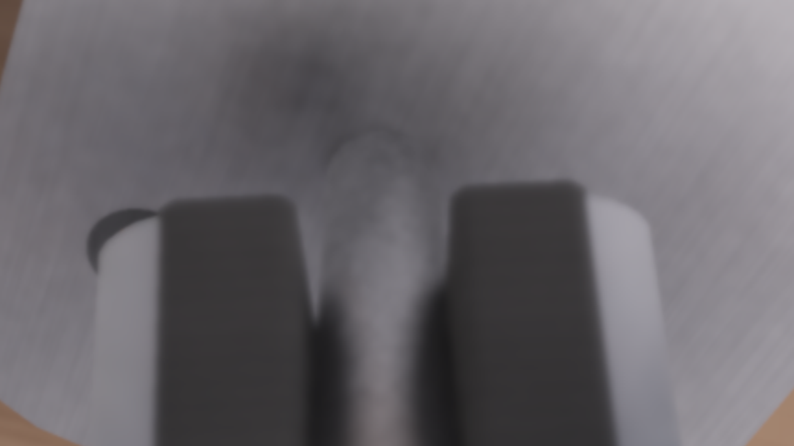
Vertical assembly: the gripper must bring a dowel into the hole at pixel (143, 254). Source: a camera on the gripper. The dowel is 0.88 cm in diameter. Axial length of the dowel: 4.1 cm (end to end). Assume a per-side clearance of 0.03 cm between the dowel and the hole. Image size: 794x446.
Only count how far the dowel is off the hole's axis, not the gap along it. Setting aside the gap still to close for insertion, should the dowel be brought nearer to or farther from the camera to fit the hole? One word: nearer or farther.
farther
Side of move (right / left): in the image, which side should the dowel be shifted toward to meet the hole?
Left
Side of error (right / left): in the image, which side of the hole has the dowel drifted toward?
Right
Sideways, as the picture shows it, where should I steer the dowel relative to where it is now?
Further left
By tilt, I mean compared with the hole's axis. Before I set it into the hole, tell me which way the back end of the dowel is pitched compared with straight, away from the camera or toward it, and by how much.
Toward the camera by 4°
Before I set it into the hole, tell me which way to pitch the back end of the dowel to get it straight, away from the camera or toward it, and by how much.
Away from the camera by 4°
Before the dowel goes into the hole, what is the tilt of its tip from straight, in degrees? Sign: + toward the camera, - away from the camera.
-4°
